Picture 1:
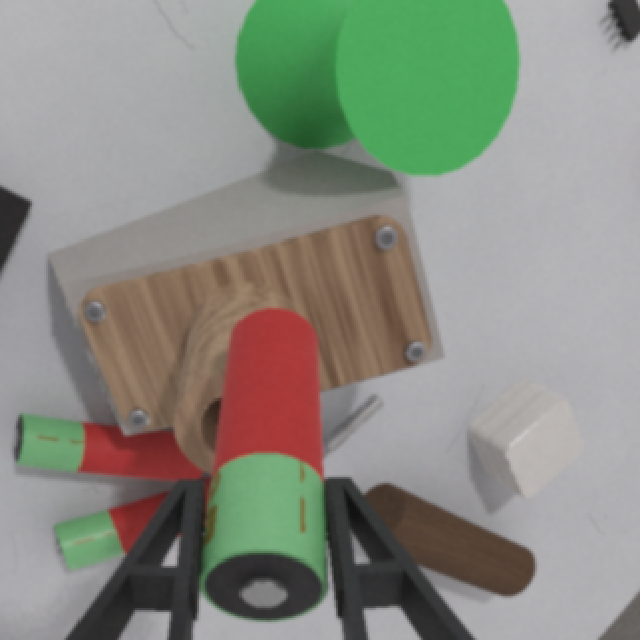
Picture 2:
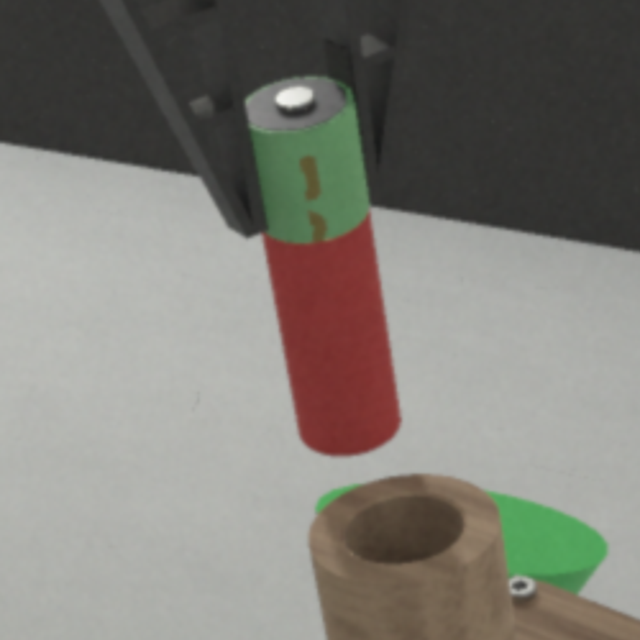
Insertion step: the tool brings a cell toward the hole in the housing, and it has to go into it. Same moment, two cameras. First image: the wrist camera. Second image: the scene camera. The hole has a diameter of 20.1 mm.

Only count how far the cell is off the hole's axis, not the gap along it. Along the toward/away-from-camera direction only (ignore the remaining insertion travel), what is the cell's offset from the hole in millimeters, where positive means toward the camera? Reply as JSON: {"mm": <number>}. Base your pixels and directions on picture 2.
{"mm": -26.1}

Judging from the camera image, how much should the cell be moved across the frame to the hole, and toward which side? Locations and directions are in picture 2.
6.1 mm toward the right

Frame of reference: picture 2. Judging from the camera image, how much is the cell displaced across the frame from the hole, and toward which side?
6.1 mm toward the left

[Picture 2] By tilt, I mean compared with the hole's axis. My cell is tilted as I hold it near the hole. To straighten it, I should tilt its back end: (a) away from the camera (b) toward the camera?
a

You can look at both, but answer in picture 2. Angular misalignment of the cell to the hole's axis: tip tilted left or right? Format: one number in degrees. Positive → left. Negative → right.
0
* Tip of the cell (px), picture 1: [273, 343]
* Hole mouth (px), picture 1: [244, 428]
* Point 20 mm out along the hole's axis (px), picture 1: [243, 482]
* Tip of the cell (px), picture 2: [350, 426]
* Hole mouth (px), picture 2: [403, 526]
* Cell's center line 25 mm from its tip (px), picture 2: [330, 309]
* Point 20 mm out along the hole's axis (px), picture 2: [386, 425]
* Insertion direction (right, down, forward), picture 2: [0.19, 0.86, 0.47]
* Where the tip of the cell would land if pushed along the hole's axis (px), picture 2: [354, 451]
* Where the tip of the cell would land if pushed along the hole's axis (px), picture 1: [273, 331]
